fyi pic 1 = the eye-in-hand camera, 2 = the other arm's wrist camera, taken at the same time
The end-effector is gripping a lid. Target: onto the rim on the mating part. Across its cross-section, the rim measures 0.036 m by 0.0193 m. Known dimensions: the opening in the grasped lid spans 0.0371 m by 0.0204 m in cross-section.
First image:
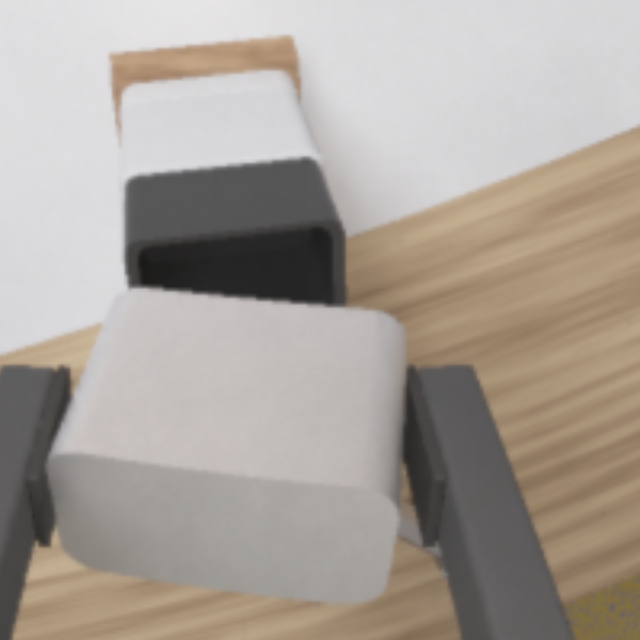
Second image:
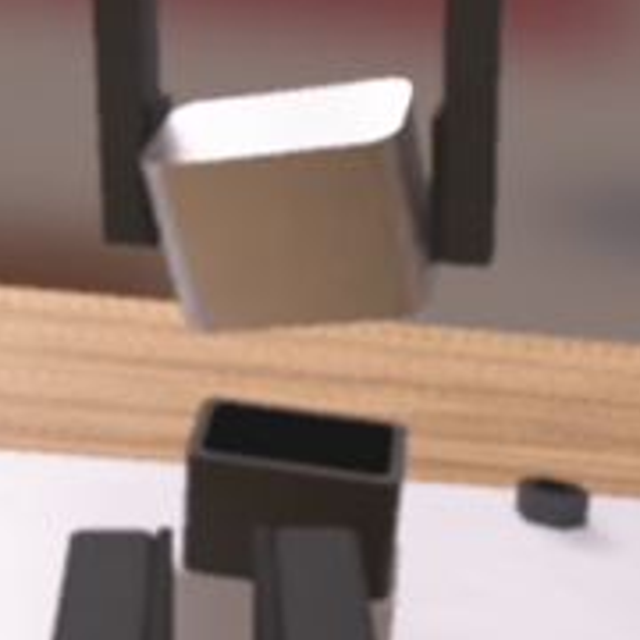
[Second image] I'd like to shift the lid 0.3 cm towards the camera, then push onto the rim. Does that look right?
Not yet. Swing the lid's tail end 15.4 degrees right and 3.4 degrees away from the camera, pivoting on its leading end. Turn it 4.1 degrees counterclockwise, as seen from its tail end. Then make that move, and guide it straight on.
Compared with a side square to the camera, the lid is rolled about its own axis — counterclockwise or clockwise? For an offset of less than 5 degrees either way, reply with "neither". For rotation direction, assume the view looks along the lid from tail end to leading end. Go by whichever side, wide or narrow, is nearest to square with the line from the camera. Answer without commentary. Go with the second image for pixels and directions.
Clockwise
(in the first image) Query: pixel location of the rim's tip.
(237, 280)
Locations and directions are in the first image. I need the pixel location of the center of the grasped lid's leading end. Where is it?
(256, 363)
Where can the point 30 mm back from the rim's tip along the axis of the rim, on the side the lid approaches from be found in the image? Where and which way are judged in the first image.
(258, 398)
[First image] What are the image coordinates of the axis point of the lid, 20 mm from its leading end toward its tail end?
(232, 471)
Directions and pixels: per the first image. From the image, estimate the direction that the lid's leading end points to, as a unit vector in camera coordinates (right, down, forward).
[0.16, -0.46, 0.87]
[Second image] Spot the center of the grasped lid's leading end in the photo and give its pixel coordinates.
(313, 290)
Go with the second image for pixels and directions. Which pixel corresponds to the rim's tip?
(298, 437)
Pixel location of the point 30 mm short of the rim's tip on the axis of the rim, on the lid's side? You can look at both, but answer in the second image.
(311, 275)
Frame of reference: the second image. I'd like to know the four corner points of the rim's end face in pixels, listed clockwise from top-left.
(204, 394), (408, 422), (403, 485), (182, 453)
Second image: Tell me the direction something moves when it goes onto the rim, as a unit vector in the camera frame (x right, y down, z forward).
[-0.05, 0.94, 0.33]
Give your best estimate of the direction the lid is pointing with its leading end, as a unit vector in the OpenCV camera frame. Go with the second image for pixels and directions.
[0.22, 0.91, 0.35]
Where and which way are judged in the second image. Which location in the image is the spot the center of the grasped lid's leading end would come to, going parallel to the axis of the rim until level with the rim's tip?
(302, 428)
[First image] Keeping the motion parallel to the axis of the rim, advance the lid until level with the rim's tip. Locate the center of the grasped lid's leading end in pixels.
(238, 265)
